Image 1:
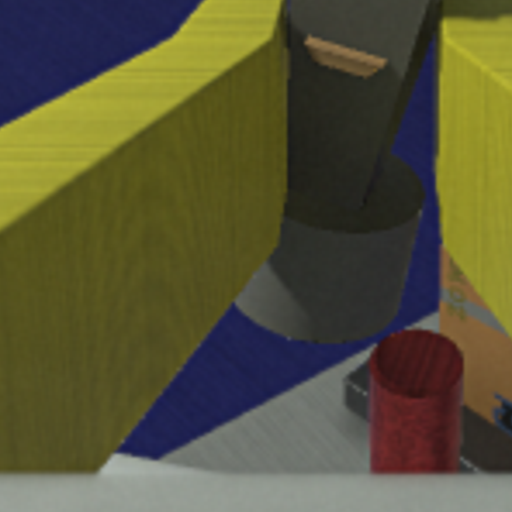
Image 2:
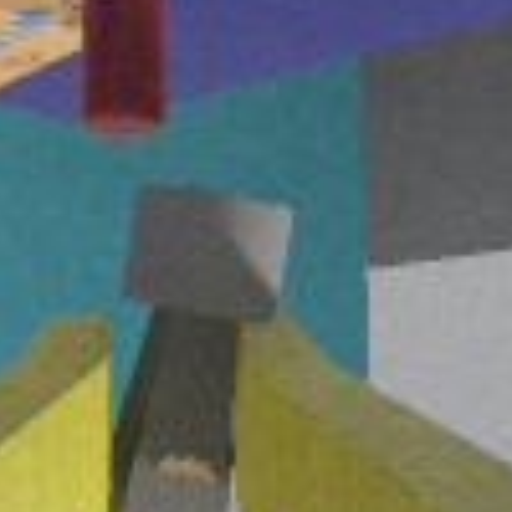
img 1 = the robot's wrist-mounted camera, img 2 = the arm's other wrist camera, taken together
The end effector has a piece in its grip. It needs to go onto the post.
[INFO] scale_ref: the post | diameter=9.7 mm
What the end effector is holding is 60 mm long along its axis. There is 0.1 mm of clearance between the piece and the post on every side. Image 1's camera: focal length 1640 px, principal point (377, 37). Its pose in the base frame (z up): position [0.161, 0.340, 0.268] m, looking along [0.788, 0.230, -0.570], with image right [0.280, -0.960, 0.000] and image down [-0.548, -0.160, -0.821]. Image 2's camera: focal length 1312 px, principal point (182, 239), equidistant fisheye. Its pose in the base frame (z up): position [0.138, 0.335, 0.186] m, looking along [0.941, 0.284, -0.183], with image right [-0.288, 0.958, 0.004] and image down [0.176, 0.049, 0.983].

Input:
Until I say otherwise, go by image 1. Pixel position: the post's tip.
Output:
(416, 358)
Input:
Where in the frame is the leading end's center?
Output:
(312, 289)
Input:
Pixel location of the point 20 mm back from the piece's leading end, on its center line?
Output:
(347, 120)
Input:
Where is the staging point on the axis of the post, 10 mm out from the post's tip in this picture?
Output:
(418, 286)
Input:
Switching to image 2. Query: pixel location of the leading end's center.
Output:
(216, 196)
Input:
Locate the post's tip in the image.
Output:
(122, 127)
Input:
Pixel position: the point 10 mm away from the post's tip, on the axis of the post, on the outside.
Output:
(122, 214)
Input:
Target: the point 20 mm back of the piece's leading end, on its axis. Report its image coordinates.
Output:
(184, 371)
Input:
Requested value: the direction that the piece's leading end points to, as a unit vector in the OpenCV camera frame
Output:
[0.18, -0.98, 0.05]
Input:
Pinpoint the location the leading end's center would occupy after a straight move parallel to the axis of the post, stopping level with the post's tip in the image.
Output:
(215, 131)
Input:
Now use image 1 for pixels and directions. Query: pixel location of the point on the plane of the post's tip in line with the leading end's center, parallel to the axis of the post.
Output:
(314, 343)
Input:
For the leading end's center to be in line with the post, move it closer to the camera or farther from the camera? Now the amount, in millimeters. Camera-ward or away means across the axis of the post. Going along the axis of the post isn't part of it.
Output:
2.2 mm closer
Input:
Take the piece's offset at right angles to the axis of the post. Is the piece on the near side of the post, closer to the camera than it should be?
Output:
No
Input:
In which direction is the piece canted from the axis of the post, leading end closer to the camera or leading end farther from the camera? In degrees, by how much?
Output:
7° closer
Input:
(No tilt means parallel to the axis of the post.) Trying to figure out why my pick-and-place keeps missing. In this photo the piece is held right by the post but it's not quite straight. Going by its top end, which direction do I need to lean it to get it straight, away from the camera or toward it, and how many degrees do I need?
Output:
Toward the camera, 7°
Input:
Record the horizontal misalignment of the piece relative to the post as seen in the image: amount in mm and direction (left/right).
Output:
10.5 mm left
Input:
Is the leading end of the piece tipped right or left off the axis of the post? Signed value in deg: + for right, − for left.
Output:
-11
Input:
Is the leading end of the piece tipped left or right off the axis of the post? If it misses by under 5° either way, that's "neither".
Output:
Left
